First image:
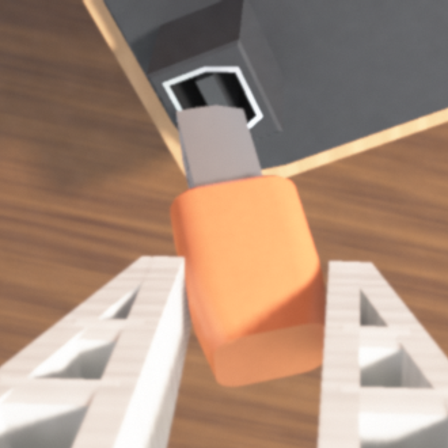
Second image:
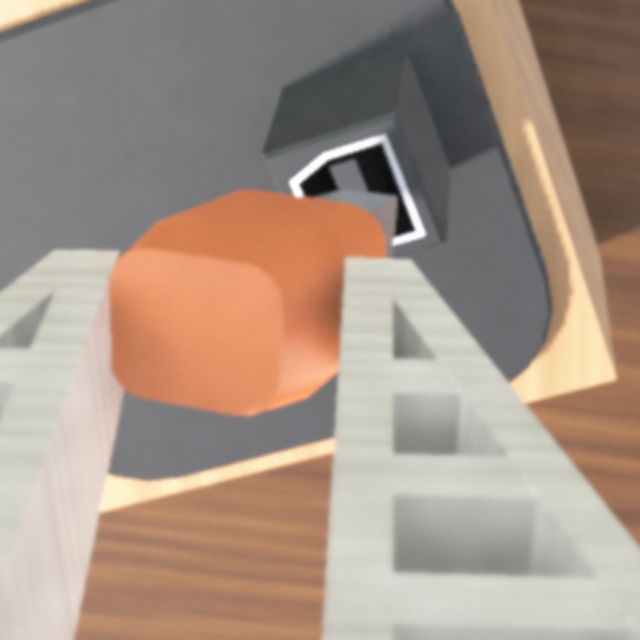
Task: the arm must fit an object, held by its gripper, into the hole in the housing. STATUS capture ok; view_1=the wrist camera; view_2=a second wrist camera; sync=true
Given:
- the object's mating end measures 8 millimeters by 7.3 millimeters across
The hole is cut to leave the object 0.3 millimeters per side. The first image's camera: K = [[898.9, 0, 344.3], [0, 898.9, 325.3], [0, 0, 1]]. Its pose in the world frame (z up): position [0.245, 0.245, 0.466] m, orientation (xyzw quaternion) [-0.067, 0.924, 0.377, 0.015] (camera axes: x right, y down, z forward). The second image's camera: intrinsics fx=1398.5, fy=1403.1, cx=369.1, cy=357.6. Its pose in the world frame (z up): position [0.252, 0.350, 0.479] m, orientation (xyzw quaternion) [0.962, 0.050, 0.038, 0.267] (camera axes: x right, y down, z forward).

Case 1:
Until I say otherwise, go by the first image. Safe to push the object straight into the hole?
No. Tilt the object's back end 17 deg left and 14 deg closer to the camera, pivoting on its leading end. Twist it 22 deg counterclockwise, as seen from its back end. Then guide it straight in.
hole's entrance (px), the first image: [216, 105]
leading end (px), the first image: [211, 130]
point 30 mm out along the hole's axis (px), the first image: [194, 260]
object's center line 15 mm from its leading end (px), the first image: [239, 234]
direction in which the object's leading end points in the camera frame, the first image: [-0.27, -0.83, 0.49]
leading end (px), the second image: [349, 240]
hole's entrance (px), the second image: [355, 201]
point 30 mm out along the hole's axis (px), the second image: [318, 414]
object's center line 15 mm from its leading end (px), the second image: [282, 279]
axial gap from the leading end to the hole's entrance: 6 mm
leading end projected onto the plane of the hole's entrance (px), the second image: [356, 203]
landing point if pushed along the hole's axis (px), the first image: [215, 103]
